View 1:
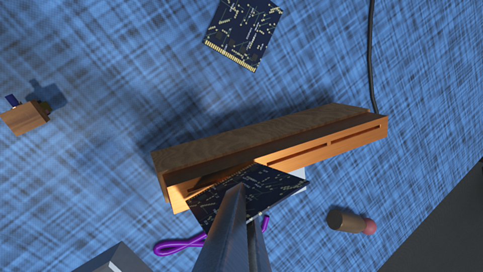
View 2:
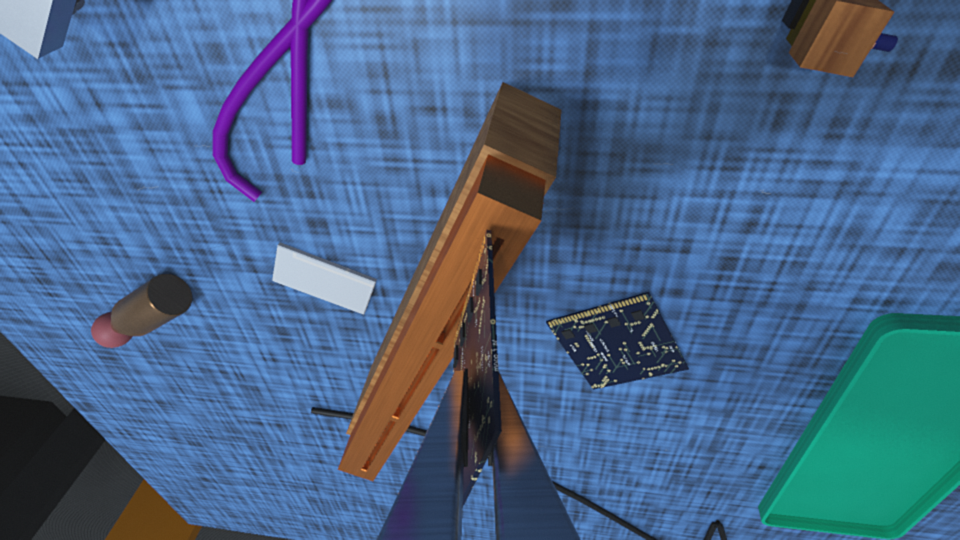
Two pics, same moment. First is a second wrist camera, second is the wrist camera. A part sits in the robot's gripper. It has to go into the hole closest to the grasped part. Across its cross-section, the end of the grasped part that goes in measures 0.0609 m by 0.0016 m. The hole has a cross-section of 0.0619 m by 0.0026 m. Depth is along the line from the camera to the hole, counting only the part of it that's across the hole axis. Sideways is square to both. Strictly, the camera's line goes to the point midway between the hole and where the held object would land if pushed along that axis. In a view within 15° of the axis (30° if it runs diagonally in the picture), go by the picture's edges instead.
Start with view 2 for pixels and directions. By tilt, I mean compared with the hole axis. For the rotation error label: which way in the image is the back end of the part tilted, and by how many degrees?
Right, 10°

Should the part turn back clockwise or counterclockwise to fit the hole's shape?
clockwise

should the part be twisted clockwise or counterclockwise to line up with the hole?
clockwise

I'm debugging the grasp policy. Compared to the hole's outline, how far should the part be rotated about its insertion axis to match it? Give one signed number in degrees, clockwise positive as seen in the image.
10°

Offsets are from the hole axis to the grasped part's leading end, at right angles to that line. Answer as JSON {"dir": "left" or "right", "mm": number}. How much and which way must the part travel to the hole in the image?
{"dir": "left", "mm": 0.7}

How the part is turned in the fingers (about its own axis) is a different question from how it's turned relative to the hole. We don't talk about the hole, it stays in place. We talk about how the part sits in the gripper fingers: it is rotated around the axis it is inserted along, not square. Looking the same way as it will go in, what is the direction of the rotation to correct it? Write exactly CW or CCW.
CCW

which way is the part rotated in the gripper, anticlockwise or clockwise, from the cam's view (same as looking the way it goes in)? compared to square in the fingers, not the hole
clockwise

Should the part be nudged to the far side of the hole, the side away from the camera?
Yes

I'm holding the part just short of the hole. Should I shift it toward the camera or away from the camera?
I should shift it away from the camera.

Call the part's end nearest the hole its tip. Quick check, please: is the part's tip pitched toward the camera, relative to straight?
Yes

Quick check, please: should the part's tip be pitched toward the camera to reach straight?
No

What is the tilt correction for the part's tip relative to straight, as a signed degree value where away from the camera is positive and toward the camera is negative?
+3°
